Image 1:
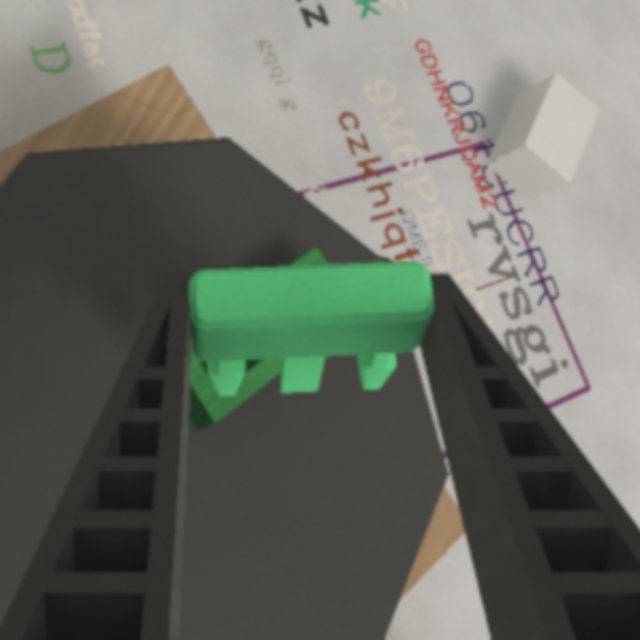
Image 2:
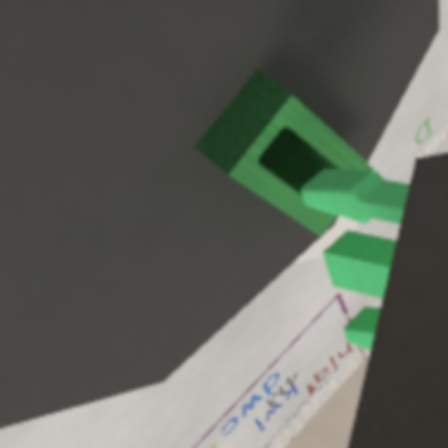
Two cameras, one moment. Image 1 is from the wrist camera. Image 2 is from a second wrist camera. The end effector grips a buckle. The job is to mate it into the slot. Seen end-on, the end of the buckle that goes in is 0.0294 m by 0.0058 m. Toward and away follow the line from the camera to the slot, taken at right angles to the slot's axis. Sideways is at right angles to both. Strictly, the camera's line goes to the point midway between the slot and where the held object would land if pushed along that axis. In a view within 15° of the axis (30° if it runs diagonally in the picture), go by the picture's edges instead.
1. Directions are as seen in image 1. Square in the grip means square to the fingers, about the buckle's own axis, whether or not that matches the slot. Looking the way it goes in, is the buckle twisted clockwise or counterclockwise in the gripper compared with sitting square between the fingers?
It's twisted counterclockwise in the gripper.

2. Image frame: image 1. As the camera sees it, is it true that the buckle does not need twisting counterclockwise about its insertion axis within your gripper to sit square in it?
Yes

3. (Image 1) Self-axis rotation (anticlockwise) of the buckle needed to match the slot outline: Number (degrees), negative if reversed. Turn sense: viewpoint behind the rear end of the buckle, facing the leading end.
36.4

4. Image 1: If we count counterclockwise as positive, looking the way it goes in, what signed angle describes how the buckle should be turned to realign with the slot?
36.4°

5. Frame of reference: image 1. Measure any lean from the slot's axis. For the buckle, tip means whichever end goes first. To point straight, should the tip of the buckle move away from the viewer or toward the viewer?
toward

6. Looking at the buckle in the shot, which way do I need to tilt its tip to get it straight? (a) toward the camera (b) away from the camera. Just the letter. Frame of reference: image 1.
a

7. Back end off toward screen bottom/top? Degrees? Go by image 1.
Toward screen top, 16.4°

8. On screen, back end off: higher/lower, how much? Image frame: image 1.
Higher, 16.4°

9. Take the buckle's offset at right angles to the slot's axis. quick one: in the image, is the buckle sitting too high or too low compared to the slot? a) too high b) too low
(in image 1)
b

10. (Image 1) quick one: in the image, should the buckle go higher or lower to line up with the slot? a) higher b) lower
a

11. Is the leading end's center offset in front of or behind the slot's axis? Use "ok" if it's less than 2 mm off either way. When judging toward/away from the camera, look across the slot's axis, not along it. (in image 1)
in front

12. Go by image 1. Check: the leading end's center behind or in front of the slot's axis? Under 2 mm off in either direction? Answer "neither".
in front
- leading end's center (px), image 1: [297, 375]
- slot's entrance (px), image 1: [268, 330]
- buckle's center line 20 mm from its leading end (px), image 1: [304, 333]
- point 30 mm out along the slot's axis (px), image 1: [358, 288]
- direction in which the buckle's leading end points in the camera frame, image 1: [0.00, 0.50, 0.87]
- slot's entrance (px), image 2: [307, 171]
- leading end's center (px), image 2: [337, 257]
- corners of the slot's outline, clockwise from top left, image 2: [285, 123], [353, 179], [326, 214], [254, 161]
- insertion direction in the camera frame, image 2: [-0.73, -0.52, 0.43]
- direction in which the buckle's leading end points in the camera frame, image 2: [-0.78, -0.09, 0.62]
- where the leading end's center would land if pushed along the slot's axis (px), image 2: [253, 188]
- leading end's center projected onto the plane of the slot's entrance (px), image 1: [247, 394]
